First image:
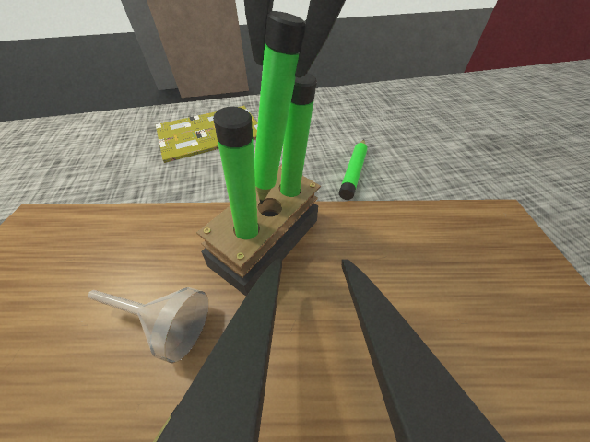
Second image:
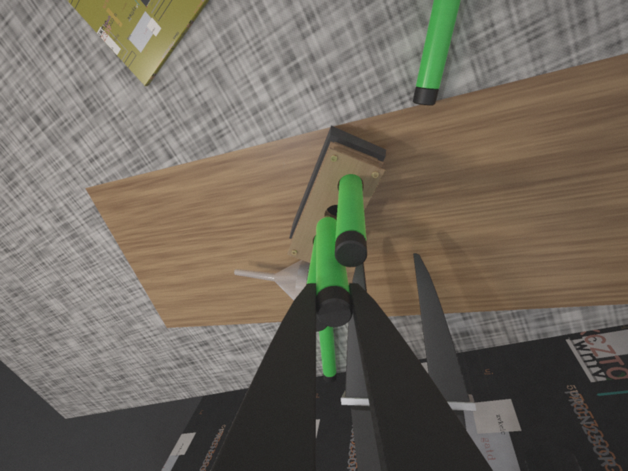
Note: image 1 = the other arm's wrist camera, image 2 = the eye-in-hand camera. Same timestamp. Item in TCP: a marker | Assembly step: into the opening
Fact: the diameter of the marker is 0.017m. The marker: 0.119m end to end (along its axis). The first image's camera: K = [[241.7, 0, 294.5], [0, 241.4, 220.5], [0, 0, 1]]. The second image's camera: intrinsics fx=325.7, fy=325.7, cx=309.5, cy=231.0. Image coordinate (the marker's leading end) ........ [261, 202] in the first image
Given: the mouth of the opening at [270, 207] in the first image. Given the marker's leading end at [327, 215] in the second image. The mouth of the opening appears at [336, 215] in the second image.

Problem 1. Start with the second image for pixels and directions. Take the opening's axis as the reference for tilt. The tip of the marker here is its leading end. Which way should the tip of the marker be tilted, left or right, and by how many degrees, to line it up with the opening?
Right, 5 degrees

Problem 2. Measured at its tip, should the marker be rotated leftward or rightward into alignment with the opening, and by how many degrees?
Rightward, 5°

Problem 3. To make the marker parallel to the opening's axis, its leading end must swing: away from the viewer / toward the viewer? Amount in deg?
toward, 6°

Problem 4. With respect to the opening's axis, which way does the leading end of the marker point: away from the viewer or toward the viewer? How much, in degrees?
away, 6°

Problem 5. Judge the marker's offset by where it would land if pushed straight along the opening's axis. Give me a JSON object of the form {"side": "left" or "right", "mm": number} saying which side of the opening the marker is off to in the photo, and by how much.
{"side": "left", "mm": 7.6}
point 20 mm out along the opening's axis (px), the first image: [270, 190]
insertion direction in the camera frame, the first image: [-0.09, 0.59, 0.81]
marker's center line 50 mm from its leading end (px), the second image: [329, 245]
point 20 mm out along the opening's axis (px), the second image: [335, 228]
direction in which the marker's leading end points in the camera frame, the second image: [0.02, -0.43, 0.90]
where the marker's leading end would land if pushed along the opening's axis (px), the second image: [327, 214]
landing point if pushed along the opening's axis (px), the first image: [261, 204]
